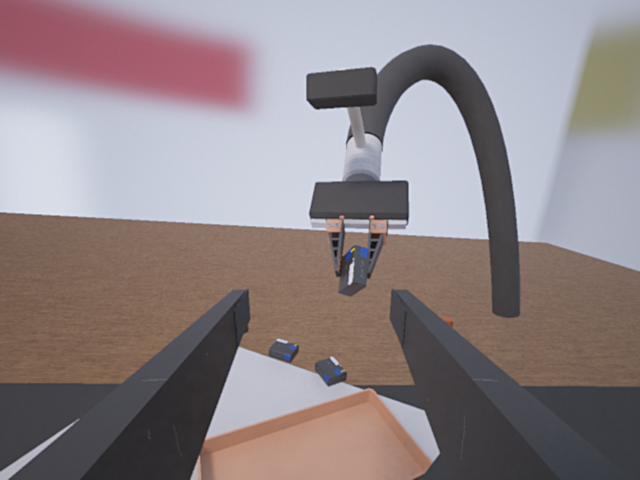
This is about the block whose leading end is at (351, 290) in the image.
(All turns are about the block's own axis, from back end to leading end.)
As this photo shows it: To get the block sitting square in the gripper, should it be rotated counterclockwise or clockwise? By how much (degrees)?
counterclockwise, 30 deg

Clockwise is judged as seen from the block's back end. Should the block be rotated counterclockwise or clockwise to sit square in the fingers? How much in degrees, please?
clockwise, 30 deg

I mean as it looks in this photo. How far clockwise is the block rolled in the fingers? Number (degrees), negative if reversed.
30
